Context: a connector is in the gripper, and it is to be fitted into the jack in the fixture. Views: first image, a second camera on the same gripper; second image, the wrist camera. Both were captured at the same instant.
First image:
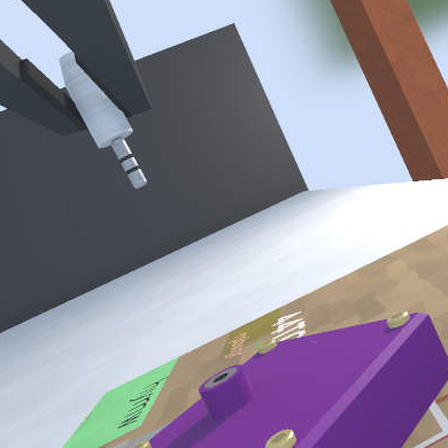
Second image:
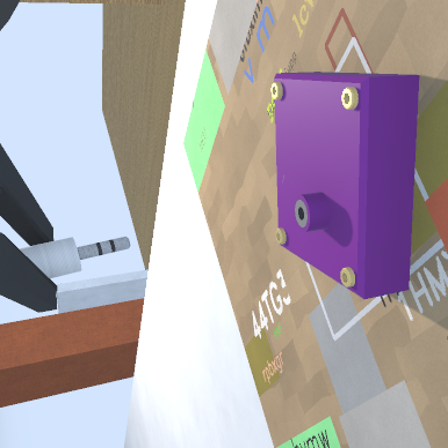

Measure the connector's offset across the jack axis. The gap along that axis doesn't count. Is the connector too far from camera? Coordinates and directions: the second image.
Yes
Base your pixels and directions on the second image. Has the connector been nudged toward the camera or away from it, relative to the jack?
Away from it
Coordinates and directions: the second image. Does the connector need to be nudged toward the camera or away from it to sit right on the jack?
Toward it
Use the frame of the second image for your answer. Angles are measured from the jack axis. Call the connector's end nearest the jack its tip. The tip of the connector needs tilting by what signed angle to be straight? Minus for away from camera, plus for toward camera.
+2°
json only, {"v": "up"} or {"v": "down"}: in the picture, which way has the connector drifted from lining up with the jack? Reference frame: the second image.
{"v": "down"}
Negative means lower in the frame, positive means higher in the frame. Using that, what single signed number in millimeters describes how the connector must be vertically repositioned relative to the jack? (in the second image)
+1.2 mm
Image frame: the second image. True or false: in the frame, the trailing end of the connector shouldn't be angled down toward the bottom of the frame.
True
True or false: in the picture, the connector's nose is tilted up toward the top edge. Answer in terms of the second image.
True
